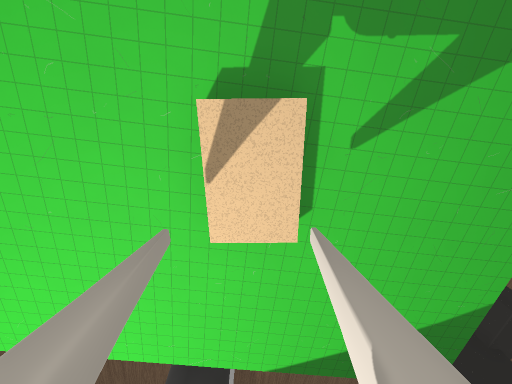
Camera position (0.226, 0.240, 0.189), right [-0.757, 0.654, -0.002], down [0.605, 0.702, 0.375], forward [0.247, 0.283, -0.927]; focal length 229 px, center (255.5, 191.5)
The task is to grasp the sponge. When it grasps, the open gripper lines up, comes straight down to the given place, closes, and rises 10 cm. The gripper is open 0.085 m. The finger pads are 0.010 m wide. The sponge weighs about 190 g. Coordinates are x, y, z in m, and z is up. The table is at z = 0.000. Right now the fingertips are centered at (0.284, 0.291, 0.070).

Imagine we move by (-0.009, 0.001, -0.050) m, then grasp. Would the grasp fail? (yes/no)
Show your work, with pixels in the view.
Open fingertips: (199, 196) and (306, 194)
Their height above the table: 0.021 m
Way in: clear.
The fingers overlap it by 0.010 m from their tips.
Width at the pads: 0.070 m
Once gripped, the pads press on it head-on.
Weight: about 190 g
Center of mass: (253, 173), 0.017 m horizontally from the middle of where it's gripped
The pads can hold that.
Answer: no
